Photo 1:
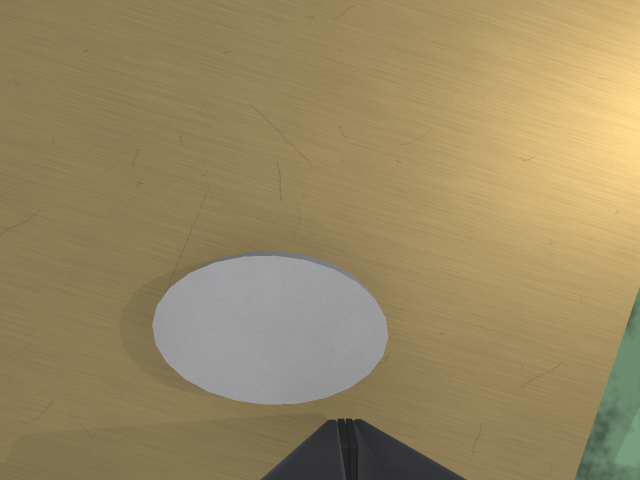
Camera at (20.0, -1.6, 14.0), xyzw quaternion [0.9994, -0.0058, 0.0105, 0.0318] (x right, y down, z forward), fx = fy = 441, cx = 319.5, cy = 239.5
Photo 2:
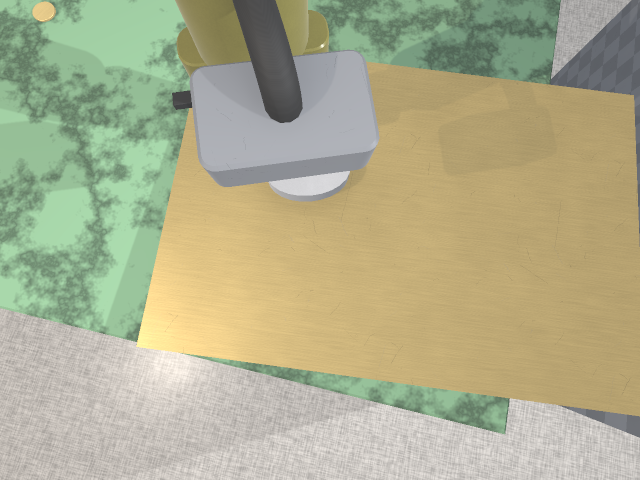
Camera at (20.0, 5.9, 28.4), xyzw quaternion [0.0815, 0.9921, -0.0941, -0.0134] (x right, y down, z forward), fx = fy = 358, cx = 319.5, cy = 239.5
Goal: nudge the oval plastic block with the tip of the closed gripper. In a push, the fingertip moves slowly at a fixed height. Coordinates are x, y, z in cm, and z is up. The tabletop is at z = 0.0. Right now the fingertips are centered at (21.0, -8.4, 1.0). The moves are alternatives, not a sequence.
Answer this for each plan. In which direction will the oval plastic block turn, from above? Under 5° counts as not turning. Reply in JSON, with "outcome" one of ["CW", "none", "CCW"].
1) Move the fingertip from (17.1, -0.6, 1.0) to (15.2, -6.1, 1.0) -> {"outcome": "CCW"}
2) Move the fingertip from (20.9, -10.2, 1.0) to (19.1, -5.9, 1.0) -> {"outcome": "none"}
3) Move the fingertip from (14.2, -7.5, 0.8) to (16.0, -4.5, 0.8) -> {"outcome": "CW"}
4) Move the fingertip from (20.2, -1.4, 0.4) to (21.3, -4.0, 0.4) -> {"outcome": "CW"}
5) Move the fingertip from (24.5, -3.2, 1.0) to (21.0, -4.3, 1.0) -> {"outcome": "none"}
